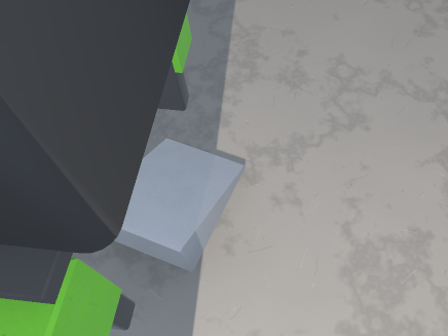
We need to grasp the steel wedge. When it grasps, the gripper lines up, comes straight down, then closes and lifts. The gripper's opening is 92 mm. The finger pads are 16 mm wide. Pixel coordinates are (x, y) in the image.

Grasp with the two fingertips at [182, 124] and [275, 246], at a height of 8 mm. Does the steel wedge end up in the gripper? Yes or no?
No
